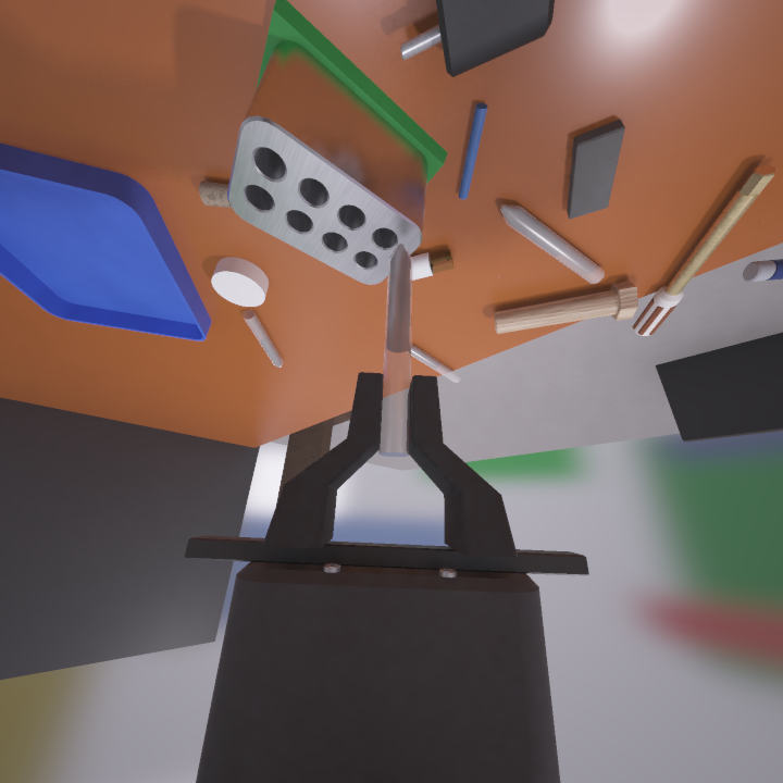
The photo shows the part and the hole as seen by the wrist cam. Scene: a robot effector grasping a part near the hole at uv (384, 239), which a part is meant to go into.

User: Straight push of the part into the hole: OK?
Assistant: No. Tilt the part's back end 3° to the left, pivoting on its tip. Shift the part 8.0 mm to the left and 2.1 mm further from the camera. Then push it straight in.
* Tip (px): (401, 244)
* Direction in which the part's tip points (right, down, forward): [0.04, -0.94, 0.34]
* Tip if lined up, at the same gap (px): (383, 245)
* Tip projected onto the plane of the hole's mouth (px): (402, 238)
